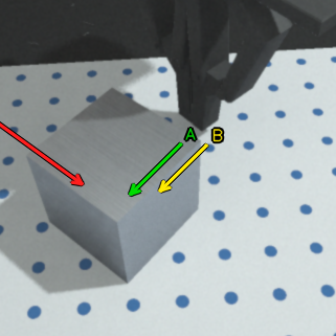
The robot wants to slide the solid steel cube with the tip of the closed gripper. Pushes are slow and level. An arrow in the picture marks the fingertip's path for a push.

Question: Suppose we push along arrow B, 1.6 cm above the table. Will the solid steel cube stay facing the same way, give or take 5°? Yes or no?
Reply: No
